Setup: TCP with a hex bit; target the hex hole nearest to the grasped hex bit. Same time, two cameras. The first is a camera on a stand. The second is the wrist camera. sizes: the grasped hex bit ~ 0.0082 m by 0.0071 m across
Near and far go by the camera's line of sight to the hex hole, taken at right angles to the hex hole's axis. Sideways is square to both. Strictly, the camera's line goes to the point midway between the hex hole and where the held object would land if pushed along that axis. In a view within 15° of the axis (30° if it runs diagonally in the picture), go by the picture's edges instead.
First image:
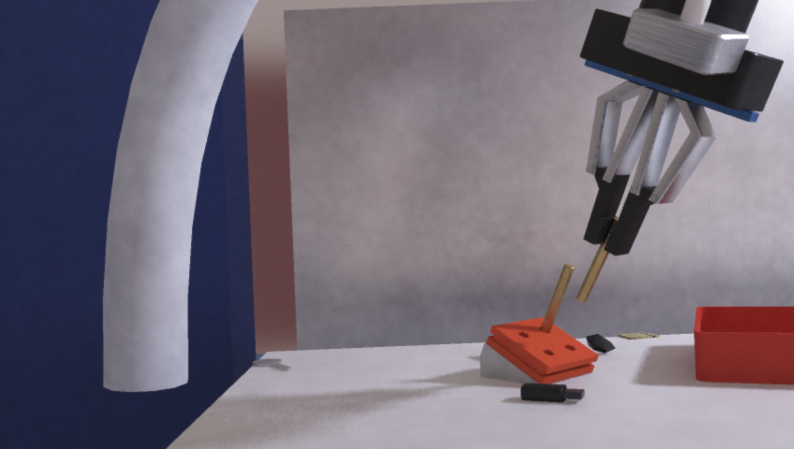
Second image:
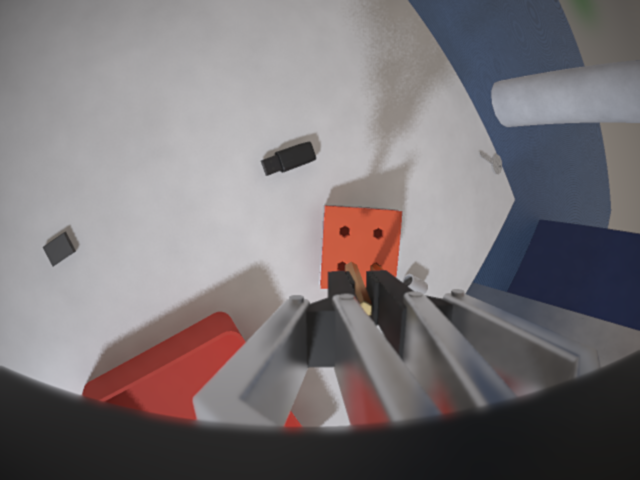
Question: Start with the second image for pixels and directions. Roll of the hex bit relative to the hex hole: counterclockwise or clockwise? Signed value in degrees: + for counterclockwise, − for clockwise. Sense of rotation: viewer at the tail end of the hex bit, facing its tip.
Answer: 4

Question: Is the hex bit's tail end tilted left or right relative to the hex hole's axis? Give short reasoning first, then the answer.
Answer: Tip at x=351, y=267
50 mm back along its center line: x=359, y=295
If it were straight, that would be at x=364, y=291
The difference has a component of 4.8 px left
At about 2.16 px/mm, that's 4.8 / 2.16 = 2.2 mm
Its tail end leans asin(2.2 / 50) = 3° that way, so its tip points right
Answer: left

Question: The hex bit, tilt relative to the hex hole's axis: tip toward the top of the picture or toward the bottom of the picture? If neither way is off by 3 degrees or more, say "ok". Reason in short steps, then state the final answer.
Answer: Tip at x=351, y=267
50 mm back along its center line: x=359, y=295
If it were straight, that would be at x=364, y=291
The difference has a component of 4.3 px toward the bottom of the picture
At about 2.08 px/mm, that's 4.3 / 2.08 = 2.1 mm
Its tail end leans asin(2.1 / 50) = 2° that way, so its tip points toward the top of the picture
Answer: ok

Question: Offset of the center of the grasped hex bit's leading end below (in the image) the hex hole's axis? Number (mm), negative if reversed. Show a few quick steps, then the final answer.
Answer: Tip at x=351, y=267, hex hole at x=342, y=267
Gap along the axis ≈ 41.9 mm
Pushed straight in, it lands at x=344, y=255
Its miss has a component of 11.7 px toward the top of the picture
Scale that way ≈ 1.3 px/mm
Offset = 11.7 / 1.3 = 9.0 mm
Answer: -9.0
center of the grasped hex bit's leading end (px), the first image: x=580, y=300
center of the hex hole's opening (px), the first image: x=569, y=347
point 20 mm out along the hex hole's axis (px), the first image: x=578, y=324
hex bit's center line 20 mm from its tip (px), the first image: x=591, y=276
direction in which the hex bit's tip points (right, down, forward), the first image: [-0.32, 0.89, 0.33]
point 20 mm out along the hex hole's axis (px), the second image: x=345, y=273
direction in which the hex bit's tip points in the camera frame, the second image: [0.02, -0.17, 0.99]
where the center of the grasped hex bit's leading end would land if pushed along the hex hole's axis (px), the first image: x=562, y=348

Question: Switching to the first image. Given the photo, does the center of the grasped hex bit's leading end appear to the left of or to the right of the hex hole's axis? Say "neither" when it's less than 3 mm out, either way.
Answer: left

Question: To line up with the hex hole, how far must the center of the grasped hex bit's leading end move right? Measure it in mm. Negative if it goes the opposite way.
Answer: 5.2
